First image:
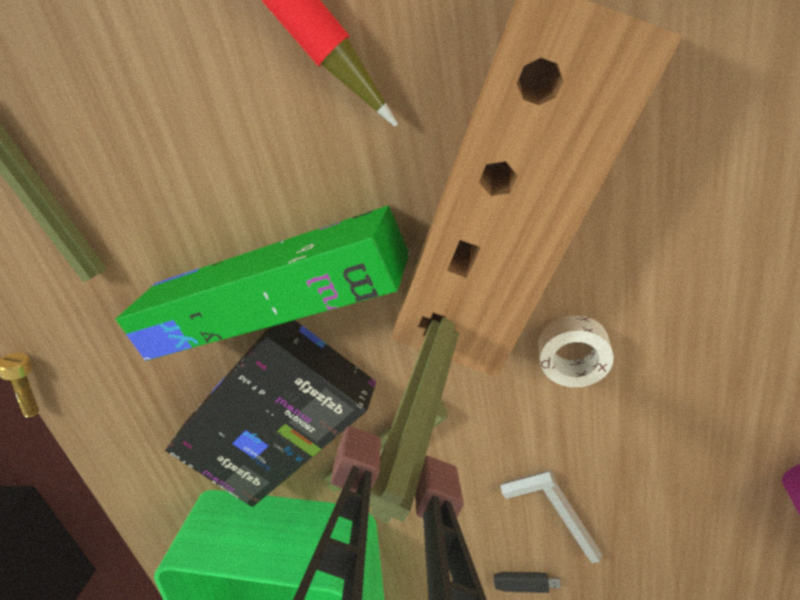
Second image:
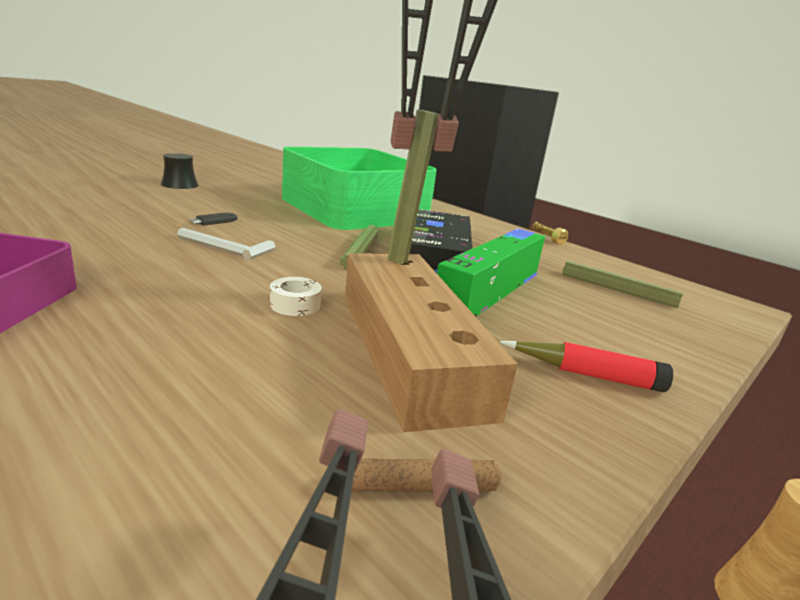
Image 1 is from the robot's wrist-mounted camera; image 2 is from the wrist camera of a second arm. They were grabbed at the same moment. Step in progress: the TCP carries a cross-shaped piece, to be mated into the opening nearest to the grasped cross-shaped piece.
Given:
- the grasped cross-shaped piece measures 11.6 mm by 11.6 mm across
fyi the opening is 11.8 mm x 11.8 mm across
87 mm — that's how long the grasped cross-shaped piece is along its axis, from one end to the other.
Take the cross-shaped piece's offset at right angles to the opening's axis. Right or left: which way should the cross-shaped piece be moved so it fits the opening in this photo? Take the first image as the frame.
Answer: left
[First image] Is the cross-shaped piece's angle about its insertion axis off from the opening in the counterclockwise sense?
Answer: No.
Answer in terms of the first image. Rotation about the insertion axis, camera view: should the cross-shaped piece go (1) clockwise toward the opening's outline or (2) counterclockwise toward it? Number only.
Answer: 2
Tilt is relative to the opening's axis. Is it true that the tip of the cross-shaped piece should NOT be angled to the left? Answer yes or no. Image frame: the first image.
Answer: no
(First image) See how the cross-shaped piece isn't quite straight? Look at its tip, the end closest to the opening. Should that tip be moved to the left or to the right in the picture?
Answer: Left
